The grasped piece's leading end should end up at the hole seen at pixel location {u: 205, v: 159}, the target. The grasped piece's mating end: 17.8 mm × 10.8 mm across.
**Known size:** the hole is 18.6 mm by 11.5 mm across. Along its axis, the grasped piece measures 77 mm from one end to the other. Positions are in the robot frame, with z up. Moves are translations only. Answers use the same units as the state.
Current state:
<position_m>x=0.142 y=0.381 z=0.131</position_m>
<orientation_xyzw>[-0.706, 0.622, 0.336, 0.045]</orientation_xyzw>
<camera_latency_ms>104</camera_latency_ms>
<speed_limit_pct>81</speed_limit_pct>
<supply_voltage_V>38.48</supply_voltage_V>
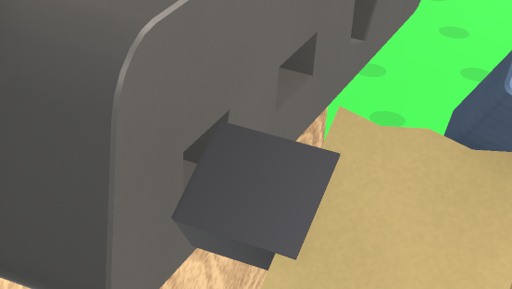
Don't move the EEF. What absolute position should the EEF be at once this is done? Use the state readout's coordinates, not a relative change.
x=0.142 y=0.381 z=0.131

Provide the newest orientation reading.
[-0.706, 0.622, 0.336, 0.045]
